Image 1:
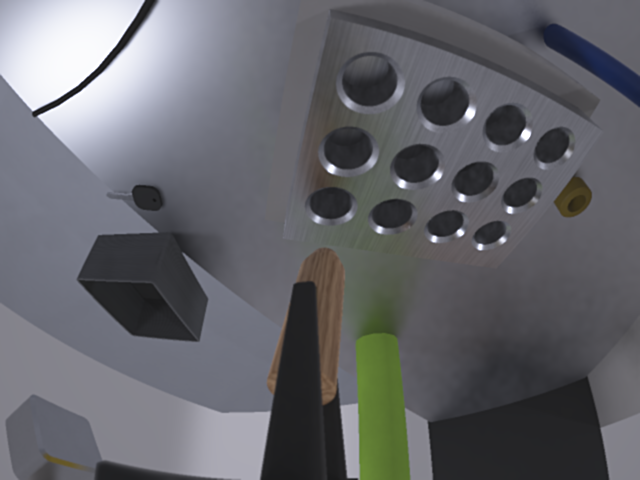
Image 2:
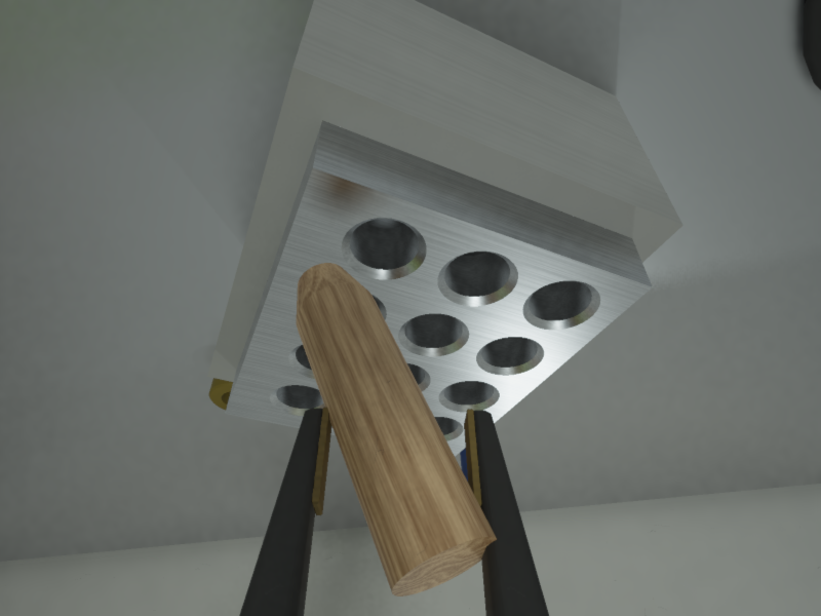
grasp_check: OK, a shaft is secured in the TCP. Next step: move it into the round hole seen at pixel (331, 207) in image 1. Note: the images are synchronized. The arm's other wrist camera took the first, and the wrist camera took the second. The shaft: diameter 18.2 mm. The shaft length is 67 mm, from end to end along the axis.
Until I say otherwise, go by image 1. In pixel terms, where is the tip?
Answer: [324, 259]

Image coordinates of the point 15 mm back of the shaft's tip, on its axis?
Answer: [321, 279]

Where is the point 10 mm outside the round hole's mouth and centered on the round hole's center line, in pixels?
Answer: [331, 224]

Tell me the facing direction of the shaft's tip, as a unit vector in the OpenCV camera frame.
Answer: [0.10, -0.44, 0.89]

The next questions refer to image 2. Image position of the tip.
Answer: [322, 282]

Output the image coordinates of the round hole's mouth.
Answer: [384, 250]

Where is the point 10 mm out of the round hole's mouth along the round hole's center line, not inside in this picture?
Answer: [382, 278]

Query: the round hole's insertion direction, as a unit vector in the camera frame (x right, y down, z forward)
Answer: [0.01, -0.75, 0.66]

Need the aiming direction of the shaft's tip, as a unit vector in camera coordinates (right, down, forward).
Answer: [-0.38, -0.68, 0.62]

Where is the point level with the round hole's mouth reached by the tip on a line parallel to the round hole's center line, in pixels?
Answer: [329, 234]

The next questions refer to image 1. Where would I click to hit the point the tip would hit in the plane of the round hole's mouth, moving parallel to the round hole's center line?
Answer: [324, 230]

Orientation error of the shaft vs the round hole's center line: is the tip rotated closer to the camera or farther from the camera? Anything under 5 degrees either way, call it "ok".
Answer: farther

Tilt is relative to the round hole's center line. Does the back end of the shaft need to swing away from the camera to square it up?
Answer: Yes

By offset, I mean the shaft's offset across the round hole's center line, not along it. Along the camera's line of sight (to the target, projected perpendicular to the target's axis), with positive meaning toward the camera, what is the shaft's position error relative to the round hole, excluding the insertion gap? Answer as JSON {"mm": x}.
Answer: {"mm": -14.7}

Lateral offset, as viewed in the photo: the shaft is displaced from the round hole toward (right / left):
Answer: Left

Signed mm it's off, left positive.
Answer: 3.1 mm

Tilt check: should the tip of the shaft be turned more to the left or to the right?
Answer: left

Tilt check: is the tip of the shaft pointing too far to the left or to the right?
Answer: right

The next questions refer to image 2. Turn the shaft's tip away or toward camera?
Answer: toward
